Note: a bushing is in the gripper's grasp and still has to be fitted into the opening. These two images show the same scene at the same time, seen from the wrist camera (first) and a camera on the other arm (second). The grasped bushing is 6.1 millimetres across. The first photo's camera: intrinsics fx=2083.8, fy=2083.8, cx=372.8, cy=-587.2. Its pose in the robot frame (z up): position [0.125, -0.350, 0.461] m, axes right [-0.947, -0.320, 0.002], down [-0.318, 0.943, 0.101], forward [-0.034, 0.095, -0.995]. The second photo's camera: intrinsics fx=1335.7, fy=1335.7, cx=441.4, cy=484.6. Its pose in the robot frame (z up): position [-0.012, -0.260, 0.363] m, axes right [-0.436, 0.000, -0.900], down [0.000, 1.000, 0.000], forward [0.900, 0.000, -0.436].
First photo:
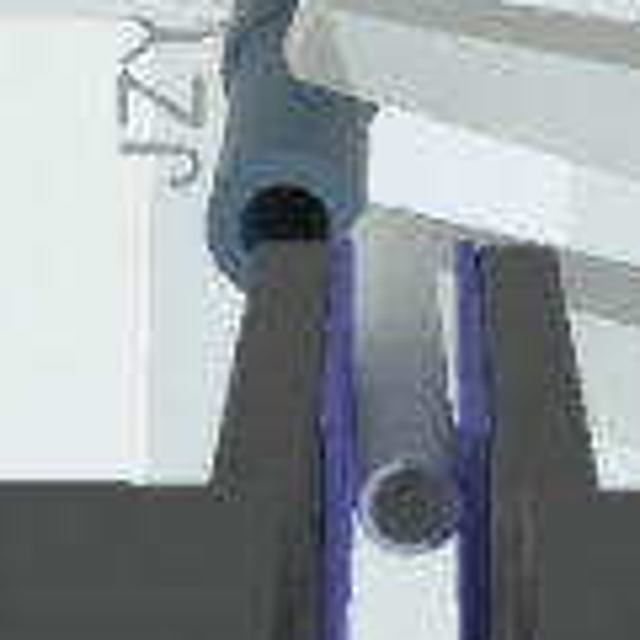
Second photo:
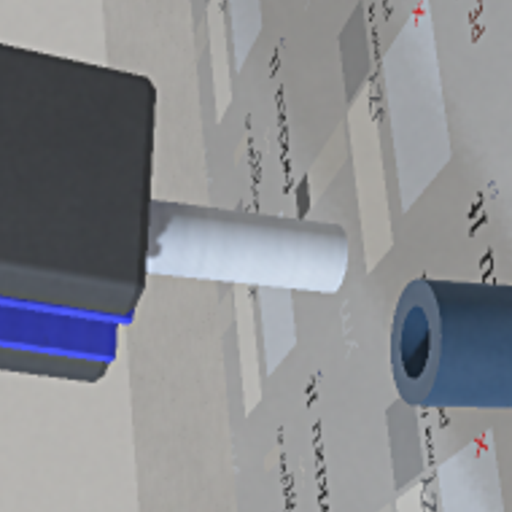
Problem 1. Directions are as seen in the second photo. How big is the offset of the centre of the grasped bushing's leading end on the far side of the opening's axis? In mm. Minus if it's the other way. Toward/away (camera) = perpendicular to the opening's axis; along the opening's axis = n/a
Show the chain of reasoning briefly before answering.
The second photo: tip at (334, 258), opening at (414, 342)
The first photo: tip at (390, 246), opening at (285, 227)
Let g be the gap along the axis, d the offset away from the second photo's camera, and s the offset downward in the second photo
s ≈ -7.3 mm
In the second photo it looks 7.5 mm out along the axis: 0.92 g + 0.4 d + 0.01 s = 7.5
In the first photo it looks 7.5 mm across the axis (right is positive): -0.94 d - 0.34 s = 7.5
Solving: g = 10.6 mm, d = -5.3 mm
So: -5.3
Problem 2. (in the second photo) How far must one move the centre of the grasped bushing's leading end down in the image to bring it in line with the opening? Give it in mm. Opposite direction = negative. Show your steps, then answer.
Tip at (334, 258), opening at (414, 342)
Gap along the axis ≈ 10.6 mm
Pushed straight in, it lands at (442, 266)
Its miss has a component of 77.3 px up in the image
Scale that way ≈ 10.59 px/mm
Offset = 77.3 / 10.59 = 7.3 mm
So: 7.3
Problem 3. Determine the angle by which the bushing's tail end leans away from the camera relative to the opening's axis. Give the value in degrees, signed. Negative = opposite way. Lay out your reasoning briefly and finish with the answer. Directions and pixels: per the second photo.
If it were straight, the bushing would be seen about 70° from end-on
It's seen about 69° from end-on
Its tail end leans 70 - 69 = 1° closer to the camera, so its tip points farther from the camera
So: -1
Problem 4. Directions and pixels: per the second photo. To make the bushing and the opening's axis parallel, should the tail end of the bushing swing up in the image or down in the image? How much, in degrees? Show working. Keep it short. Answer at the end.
Tip at (334, 258)
10 mm back along its center line: (227, 245)
If it were straight, that would be at (225, 250)
The difference has a component of 4.8 px up in the image
At about 11.71 px/mm, that's 4.8 / 11.71 = 0.4 mm
Its tail end leans asin(0.4 / 10) = 2° that way, so its tip points down in the image
So: 2° down
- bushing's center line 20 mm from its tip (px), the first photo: (401, 399)
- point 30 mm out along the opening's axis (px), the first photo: (257, 462)
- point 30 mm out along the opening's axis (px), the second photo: (102, 327)
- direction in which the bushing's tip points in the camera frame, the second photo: [0.89, 0.04, 0.45]
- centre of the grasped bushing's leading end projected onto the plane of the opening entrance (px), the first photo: (391, 177)
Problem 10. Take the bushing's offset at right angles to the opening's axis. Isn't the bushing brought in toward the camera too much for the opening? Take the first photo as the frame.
Yes
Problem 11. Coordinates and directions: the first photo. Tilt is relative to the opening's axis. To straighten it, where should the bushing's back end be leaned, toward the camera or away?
It should be leaned away from the camera.
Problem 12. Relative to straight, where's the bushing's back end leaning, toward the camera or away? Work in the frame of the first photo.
It's leaning toward the camera.
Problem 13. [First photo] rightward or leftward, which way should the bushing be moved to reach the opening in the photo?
leftward
